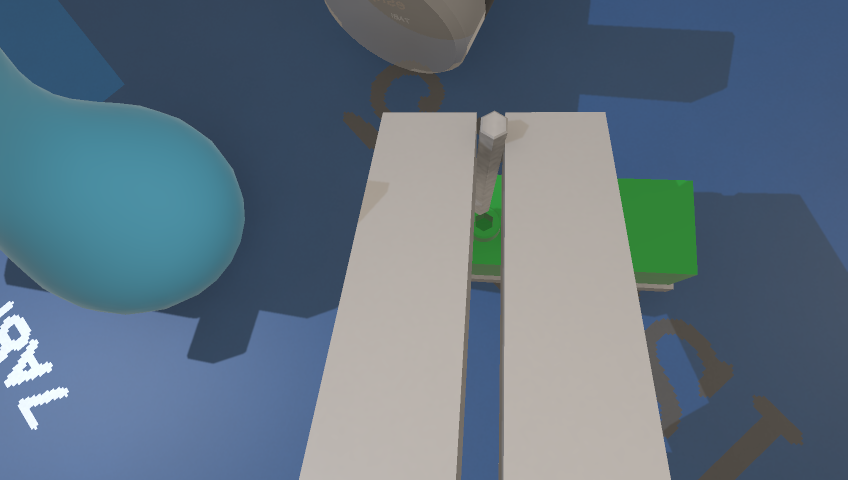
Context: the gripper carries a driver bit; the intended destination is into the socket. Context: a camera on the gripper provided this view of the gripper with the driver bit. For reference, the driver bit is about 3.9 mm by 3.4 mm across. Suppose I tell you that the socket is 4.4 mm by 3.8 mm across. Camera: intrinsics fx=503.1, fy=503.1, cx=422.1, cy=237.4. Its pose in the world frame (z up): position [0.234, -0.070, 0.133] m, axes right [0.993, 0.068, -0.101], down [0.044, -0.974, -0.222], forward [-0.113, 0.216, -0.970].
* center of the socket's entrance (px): [483, 221]
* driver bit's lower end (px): [480, 206]
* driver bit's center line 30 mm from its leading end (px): [489, 151]
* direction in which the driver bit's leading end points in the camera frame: [0.07, 0.20, 0.98]
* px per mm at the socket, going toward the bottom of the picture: 4.4
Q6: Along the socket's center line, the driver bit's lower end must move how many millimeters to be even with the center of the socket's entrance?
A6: Hard to tell when looking along the axis: roughly 0 to 12 mm. A look from the side would help.
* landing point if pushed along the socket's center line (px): [479, 218]
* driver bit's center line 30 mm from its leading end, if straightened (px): [482, 147]
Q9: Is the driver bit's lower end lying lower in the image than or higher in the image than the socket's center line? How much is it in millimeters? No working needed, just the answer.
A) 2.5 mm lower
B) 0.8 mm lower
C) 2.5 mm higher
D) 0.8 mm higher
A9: D
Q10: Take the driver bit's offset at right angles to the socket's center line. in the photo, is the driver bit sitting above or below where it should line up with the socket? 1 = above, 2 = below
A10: 1
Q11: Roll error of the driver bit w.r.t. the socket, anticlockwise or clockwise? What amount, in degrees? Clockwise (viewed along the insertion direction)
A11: anticlockwise, 1 degree
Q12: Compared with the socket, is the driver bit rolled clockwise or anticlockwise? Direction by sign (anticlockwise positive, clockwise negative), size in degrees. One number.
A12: 1
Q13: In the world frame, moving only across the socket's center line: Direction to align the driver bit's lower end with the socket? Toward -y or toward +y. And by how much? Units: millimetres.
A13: -y, 0.7 mm
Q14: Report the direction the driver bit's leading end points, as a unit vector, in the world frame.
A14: [-0.04, 0.02, -1.00]
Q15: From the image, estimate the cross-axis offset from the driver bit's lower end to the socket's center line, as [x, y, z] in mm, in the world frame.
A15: [0.9, -0.7, 0.0]
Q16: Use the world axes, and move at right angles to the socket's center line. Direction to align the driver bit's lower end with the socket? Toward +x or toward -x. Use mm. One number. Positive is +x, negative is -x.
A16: 0.9
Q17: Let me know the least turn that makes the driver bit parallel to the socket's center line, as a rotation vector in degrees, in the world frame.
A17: [-1, -2, 0]
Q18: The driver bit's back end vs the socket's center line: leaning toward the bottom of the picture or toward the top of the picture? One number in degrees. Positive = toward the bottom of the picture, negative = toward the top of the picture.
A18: 1
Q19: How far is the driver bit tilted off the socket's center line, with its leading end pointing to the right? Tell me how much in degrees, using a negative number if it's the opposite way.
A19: -2
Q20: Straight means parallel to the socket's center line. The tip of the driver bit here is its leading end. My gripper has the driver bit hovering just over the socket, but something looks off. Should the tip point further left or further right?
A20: Further right.
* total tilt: 2 degrees
